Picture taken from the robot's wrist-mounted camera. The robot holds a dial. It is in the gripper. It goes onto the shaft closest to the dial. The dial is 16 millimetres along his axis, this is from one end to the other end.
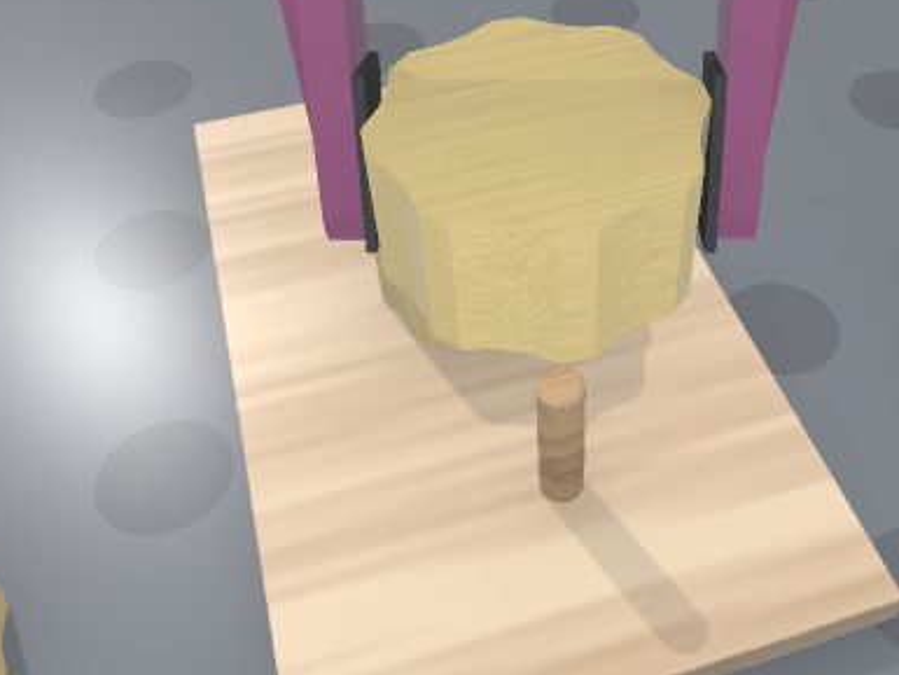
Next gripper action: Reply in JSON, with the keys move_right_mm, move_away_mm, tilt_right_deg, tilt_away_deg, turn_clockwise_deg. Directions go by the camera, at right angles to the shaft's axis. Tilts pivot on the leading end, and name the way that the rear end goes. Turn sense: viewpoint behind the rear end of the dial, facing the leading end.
{"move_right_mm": 1.8, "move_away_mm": 2.9, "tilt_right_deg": 0, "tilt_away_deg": 0, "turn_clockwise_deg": 0}
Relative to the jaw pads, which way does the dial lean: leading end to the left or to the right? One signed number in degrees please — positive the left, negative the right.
0
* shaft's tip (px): (560, 383)
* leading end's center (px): (541, 242)
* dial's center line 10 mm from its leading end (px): (540, 167)
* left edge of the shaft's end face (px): (540, 384)
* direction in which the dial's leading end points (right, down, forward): [0.00, 0.70, 0.72]
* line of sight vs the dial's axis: 45°
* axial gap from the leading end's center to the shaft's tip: 27.0 mm
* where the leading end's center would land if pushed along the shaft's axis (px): (545, 403)
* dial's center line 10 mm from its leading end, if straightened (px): (539, 167)
